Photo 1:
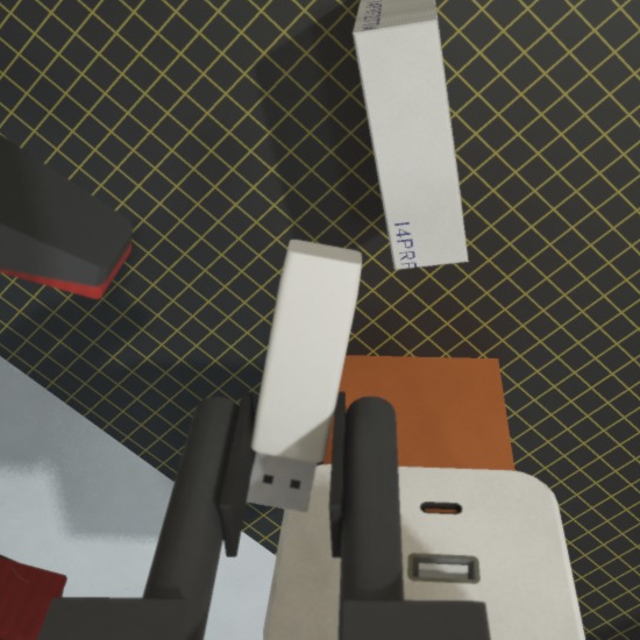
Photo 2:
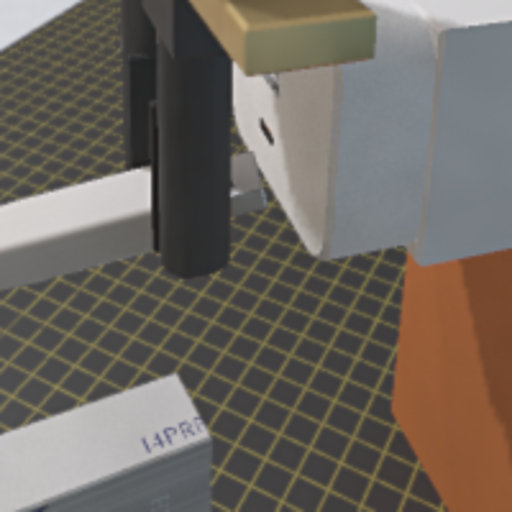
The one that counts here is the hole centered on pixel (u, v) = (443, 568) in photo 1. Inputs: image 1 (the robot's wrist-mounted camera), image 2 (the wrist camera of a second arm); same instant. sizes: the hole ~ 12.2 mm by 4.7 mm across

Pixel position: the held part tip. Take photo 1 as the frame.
(277, 501)

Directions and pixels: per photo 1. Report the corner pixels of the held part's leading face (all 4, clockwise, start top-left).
(248, 489), (308, 500), (307, 513), (246, 502)

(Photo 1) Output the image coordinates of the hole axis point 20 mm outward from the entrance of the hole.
(445, 492)

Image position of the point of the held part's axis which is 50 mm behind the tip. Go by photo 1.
(323, 259)

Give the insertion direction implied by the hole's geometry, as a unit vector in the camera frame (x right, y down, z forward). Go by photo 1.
[0.04, 0.90, 0.44]

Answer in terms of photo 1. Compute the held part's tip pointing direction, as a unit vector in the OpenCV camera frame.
[-0.18, 0.96, 0.20]

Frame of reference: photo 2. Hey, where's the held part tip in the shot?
(260, 178)

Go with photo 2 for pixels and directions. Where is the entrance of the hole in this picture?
(268, 71)

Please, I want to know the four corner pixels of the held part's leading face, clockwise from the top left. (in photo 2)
(253, 149), (259, 169), (267, 209), (262, 188)

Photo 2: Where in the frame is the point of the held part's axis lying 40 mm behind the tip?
(48, 235)

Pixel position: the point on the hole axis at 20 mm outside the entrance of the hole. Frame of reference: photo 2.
(179, 83)

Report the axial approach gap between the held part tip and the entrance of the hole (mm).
13.4 mm

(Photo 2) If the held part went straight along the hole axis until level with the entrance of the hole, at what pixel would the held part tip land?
(328, 167)

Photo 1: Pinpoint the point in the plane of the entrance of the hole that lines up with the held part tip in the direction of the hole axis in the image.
(282, 549)

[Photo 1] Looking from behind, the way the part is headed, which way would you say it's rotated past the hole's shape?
Counterclockwise.

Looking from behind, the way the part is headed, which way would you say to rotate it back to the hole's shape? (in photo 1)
Clockwise.

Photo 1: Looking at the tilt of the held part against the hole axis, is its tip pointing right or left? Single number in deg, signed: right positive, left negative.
-12.7

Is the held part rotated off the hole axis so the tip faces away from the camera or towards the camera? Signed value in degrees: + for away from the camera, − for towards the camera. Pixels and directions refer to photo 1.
-14.4

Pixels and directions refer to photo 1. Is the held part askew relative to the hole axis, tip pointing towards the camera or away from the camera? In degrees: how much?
towards, 14.4 deg

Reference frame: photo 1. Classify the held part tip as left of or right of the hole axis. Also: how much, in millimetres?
left, 32.0 mm

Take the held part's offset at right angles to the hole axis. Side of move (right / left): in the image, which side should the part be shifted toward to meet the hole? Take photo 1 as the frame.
Right

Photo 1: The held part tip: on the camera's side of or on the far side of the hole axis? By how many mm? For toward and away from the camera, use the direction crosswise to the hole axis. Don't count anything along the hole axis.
far side, 5.3 mm

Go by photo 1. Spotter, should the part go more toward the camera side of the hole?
Yes
